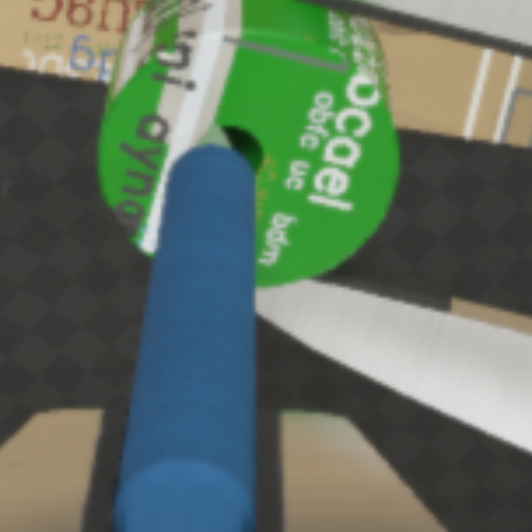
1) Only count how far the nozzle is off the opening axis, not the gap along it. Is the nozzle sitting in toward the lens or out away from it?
in
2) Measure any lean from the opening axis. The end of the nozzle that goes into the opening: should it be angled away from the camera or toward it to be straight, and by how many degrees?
Toward the camera, 9.9°
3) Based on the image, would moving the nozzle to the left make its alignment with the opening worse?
Yes
